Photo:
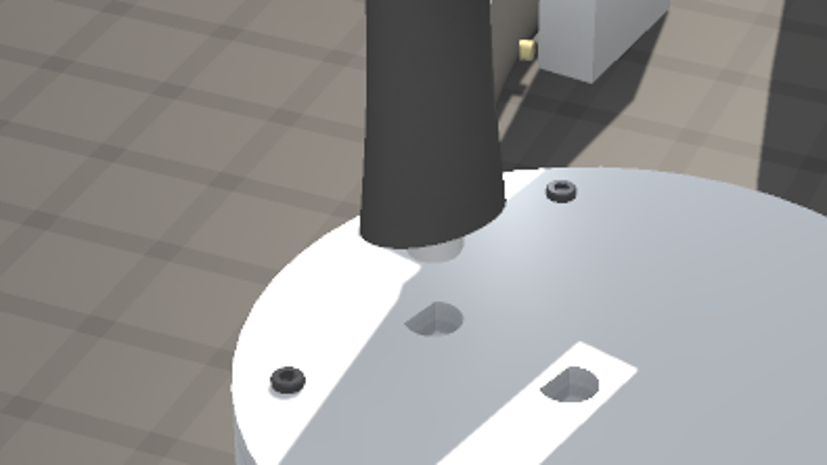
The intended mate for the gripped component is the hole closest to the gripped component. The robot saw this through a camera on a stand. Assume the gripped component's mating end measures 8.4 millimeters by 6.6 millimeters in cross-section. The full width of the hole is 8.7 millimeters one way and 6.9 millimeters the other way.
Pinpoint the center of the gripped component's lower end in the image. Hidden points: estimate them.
[434, 250]
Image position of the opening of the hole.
[433, 318]
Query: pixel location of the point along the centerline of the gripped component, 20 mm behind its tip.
[431, 121]
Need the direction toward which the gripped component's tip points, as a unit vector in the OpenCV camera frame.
[-0.02, 0.85, 0.53]
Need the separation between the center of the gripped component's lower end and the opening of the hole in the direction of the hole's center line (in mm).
13
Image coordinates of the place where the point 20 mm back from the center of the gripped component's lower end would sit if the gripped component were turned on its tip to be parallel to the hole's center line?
[434, 128]
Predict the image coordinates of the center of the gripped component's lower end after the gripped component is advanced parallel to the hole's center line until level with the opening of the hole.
[434, 325]
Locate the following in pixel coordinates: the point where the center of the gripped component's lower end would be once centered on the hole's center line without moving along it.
[433, 243]
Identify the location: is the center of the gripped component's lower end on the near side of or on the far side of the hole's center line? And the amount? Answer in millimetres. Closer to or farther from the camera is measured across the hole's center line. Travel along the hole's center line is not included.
2 mm to the near side
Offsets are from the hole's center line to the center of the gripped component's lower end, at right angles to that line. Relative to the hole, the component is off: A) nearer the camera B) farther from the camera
A
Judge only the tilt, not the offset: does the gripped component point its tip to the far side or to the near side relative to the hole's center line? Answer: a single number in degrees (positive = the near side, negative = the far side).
5
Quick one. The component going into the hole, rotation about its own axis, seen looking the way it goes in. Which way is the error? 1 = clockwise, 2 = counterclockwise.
1
